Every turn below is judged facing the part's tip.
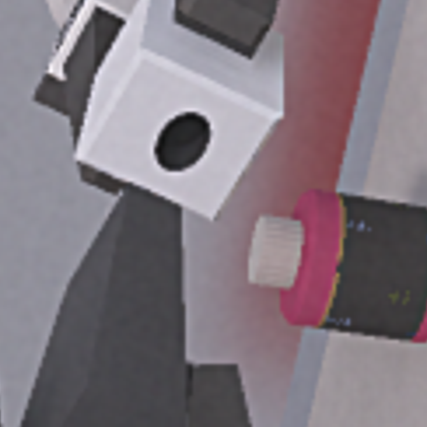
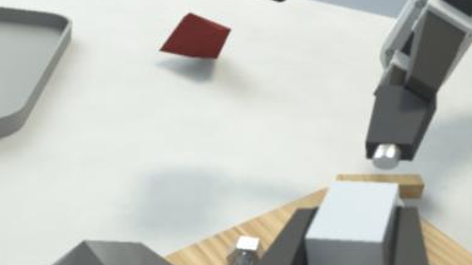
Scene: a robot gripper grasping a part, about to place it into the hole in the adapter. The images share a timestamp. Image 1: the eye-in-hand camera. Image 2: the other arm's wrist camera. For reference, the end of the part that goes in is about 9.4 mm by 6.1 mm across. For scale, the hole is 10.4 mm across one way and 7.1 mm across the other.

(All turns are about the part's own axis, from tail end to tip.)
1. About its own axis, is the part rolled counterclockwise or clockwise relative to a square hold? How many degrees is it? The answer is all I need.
30.5° counterclockwise
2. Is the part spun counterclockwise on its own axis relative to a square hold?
Yes
